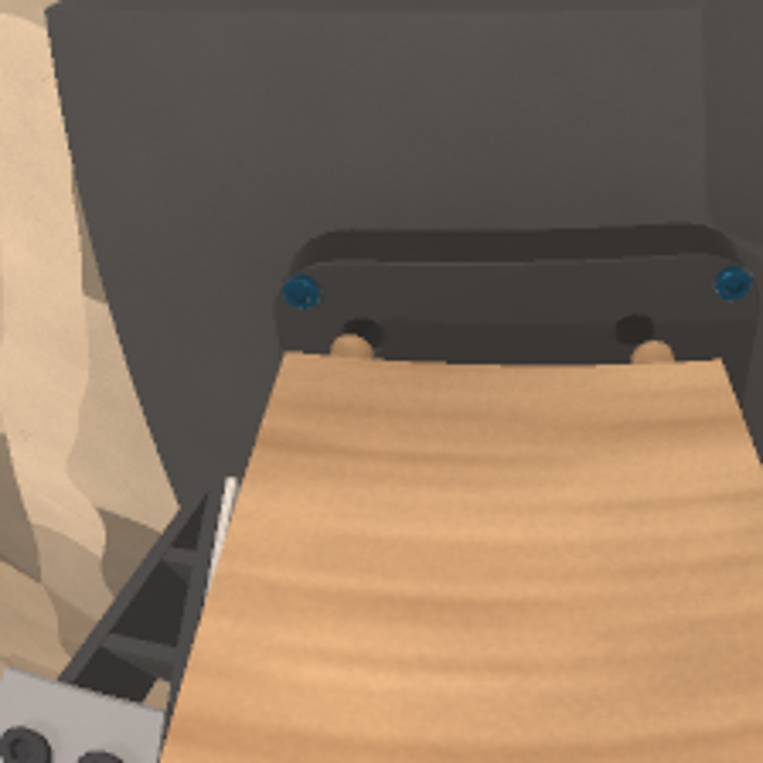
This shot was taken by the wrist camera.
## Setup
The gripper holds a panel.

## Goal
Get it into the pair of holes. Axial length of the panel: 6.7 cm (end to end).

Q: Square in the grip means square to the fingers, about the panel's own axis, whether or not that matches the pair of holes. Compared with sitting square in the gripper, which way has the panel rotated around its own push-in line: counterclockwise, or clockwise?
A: It has rotated clockwise, by 3 degrees.
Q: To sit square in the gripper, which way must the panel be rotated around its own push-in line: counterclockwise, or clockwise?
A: It must be rotated counterclockwise, by 3 degrees.
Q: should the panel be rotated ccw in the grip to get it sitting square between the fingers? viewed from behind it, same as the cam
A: yes
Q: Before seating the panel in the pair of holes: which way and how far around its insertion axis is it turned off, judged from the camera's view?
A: clockwise 3°
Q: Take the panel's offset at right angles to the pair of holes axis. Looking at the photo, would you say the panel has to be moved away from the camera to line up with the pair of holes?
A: Yes
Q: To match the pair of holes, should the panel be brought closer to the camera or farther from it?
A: Farther
